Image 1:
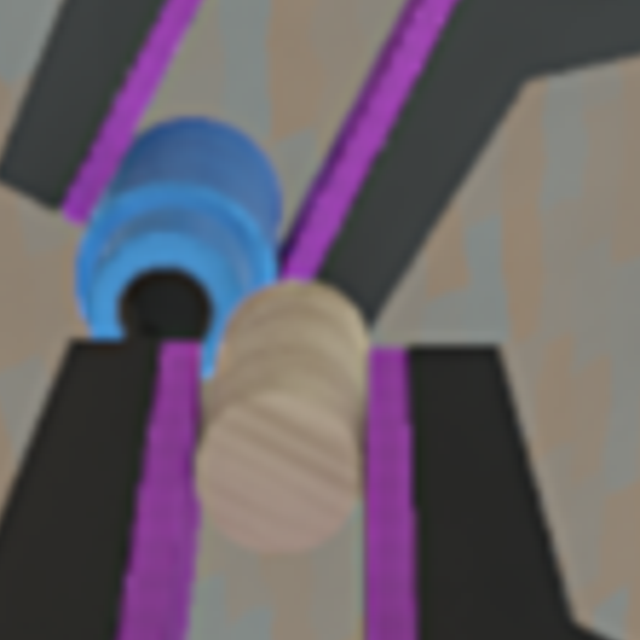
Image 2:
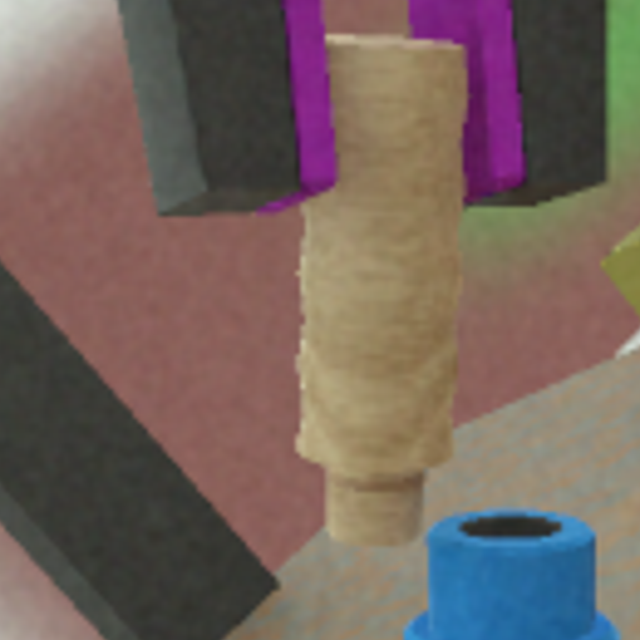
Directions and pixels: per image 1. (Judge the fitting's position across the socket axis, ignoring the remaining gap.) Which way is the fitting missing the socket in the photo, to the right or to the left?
It's missing it to the right.
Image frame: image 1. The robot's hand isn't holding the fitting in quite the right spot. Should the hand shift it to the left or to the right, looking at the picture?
It should shift it to the left.
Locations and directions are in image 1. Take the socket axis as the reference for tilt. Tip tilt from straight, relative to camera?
5° away from the camera.
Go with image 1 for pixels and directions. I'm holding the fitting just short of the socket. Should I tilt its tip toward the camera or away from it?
Toward the camera.
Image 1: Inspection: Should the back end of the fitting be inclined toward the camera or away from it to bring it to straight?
The back end should be inclined 5° away from the camera.
